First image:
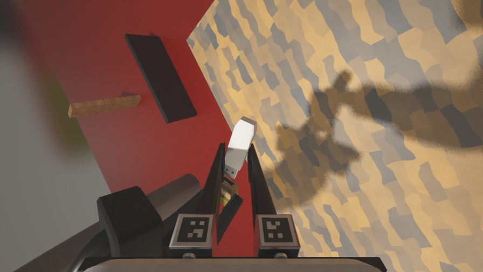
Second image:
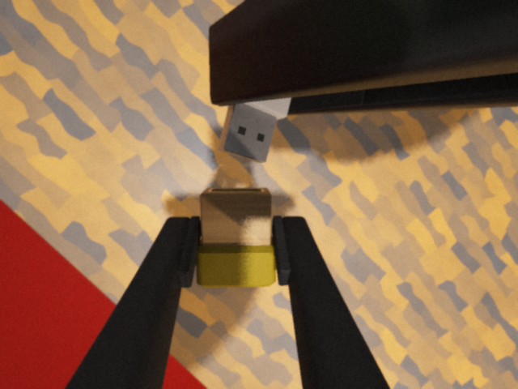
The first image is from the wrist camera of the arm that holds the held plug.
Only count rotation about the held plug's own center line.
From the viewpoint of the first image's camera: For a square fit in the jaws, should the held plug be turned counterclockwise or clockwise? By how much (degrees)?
counterclockwise, 21 degrees
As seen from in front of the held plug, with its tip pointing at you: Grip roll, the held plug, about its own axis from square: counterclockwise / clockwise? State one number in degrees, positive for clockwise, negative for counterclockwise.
-21
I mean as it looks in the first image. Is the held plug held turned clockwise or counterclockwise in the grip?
clockwise
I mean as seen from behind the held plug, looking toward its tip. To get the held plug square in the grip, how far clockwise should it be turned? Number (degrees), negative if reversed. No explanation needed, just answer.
-21
